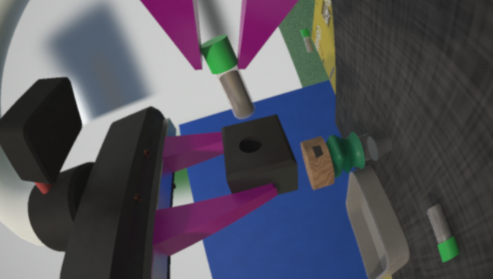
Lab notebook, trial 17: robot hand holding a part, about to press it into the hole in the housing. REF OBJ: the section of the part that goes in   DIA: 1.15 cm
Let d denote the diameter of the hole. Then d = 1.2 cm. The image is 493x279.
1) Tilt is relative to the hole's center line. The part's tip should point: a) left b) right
a
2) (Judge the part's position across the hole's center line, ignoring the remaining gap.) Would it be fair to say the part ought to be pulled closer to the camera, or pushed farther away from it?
pulled
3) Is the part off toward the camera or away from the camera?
away from the camera
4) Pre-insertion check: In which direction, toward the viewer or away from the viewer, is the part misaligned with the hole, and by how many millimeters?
Away from the viewer, 11.0 mm
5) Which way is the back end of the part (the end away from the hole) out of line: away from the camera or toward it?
Away from the camera
